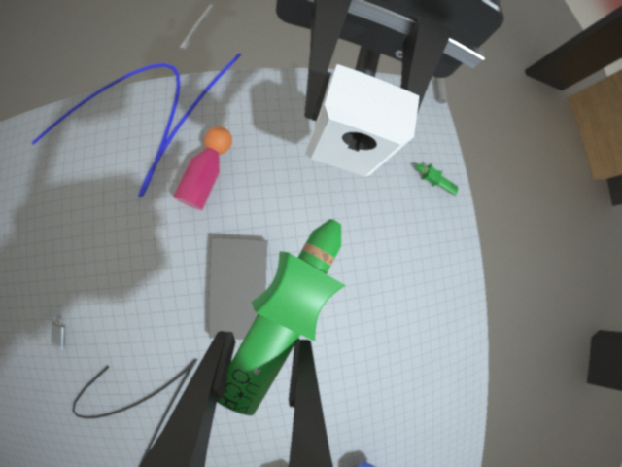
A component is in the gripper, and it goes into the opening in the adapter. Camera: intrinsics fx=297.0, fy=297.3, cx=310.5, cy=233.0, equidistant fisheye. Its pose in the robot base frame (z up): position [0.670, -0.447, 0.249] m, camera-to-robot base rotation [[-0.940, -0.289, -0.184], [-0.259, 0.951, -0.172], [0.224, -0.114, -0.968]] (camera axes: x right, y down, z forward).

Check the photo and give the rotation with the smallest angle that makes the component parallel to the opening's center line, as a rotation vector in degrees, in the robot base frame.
[2, 0, 14]
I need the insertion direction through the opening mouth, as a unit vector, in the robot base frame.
[0.01, -1.00, 0.02]
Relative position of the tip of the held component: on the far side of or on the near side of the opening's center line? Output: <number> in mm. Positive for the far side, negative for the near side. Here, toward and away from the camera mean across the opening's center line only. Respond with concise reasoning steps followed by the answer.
Tip at [335, 222], opening at [359, 141]
Gap along the axis ≈ 22.4 mm
Pushed straight in, it lands at [354, 146]
Its miss has a component of 6.3 px to the far side
Scale that way ≈ 1.66 px/mm
Offset = 6.3 / 1.66 = 3.8 mm
=> 3.8
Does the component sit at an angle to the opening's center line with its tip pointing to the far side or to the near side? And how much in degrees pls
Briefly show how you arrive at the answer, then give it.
If it were straight, the component would be seen about 78° from end-on
It's seen about 76° from end-on
Its tail end leans 78 - 76 = 2° to the near side, so its tip points to the far side
=> 2° to the far side
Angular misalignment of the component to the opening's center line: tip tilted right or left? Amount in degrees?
14° right
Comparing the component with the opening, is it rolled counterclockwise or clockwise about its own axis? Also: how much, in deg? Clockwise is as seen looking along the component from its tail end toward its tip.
7° clockwise
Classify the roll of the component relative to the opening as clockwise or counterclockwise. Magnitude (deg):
7° clockwise
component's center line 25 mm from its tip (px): [288, 308]
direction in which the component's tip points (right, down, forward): [0.48, -0.86, 0.17]
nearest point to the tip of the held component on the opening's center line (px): [340, 220]
